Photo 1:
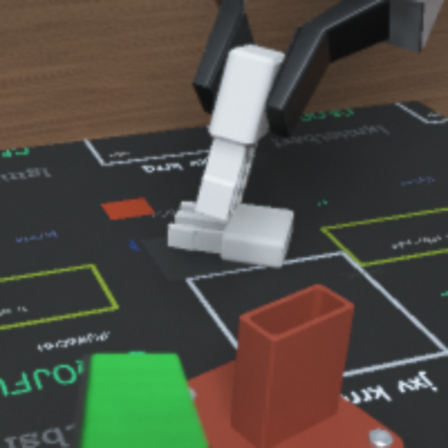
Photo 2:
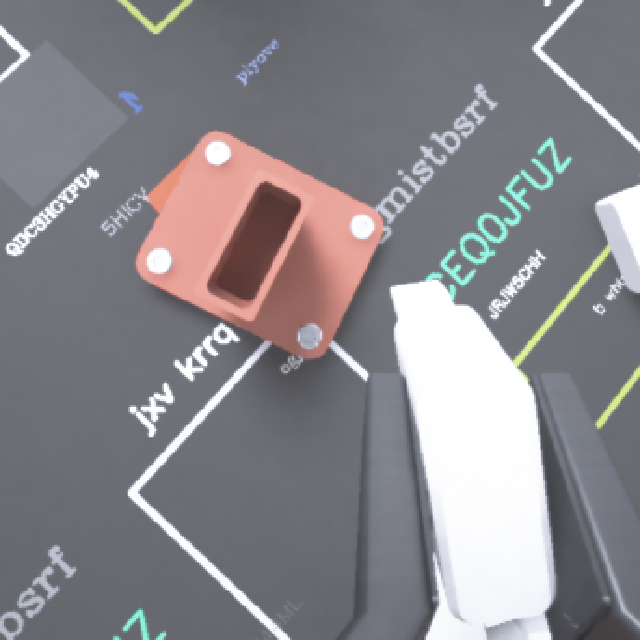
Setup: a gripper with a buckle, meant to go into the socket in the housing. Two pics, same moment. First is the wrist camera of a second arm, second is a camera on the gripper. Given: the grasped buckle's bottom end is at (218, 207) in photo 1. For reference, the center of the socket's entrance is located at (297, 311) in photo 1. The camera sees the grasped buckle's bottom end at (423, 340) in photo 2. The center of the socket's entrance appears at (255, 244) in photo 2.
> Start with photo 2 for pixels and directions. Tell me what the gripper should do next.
Tilt the buckle's tail end 6 deg right and 15 deg toward the top of the picture, pivoting on its leading end. Turn it 37 deg clockwise, as seen from its tail end. Shift the buckle 27.9 mm left and 16.0 mm toward the top of the picture. Then guide it straight in.

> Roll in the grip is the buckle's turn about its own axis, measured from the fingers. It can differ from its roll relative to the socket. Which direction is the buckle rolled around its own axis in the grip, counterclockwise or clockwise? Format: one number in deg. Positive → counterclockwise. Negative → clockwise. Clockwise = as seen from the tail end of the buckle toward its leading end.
+10
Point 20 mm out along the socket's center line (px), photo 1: (307, 235)
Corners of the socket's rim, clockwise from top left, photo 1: (246, 317), (319, 287), (347, 305), (274, 336)
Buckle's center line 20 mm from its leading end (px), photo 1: (239, 129)
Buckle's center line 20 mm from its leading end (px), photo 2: (449, 405)
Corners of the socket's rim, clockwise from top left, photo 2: (261, 177), (305, 200), (248, 312), (202, 289)
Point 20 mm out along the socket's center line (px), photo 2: (251, 240)
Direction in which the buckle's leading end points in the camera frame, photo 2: [0.00, -0.15, 0.99]
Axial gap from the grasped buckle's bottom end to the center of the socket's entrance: 12.7 mm
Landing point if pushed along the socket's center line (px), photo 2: (404, 330)
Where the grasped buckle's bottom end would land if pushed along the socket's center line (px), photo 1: (215, 251)
